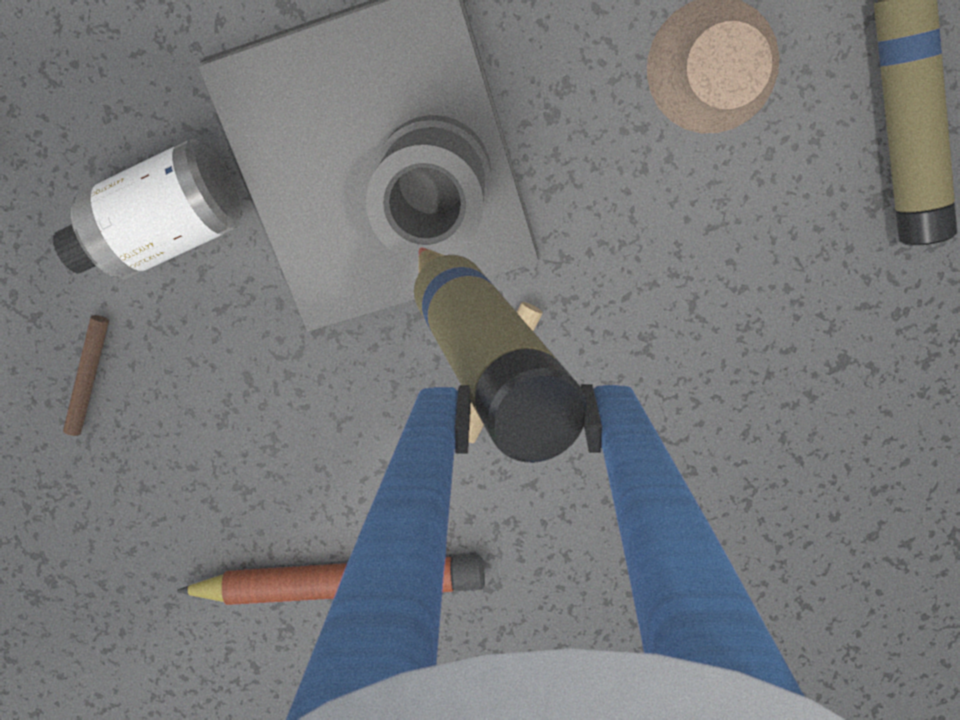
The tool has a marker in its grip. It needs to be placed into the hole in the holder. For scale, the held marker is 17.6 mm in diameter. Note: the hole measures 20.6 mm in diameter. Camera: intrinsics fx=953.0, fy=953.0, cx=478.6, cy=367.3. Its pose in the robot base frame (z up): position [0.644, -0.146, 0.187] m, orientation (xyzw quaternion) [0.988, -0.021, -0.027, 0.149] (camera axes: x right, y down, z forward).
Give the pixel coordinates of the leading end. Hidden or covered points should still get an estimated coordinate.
(421, 250)
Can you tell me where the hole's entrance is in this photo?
(424, 204)
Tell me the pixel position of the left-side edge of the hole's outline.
(388, 204)
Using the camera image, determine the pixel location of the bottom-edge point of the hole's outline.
(425, 239)
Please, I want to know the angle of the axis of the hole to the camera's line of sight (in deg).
14
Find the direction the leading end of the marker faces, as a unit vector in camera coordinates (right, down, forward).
[-0.23, -0.36, 0.91]
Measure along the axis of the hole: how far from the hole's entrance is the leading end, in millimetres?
Hard to tell when looking along the axis: probably 8 to 37 mm. A side view would settle it.
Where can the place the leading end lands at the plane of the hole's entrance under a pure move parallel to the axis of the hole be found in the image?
(424, 239)
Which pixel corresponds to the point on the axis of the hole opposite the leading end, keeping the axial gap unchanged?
(421, 213)
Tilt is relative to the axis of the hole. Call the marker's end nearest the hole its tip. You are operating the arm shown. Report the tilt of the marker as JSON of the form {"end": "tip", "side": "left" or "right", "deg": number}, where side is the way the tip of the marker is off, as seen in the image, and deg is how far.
{"end": "tip", "side": "left", "deg": 14}
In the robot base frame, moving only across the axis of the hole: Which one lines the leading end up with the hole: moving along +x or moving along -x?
+x
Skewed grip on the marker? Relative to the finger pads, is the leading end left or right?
left
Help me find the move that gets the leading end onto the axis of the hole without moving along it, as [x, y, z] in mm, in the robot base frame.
[0.7, 10.2, 1.0]
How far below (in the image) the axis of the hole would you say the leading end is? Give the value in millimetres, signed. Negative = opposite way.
10.3
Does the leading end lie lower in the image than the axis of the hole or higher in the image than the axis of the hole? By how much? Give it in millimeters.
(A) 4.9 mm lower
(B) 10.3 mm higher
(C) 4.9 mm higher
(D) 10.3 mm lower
D
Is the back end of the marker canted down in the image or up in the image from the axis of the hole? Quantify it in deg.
1° up
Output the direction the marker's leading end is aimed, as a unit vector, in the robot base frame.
[-0.27, 0.09, -0.96]
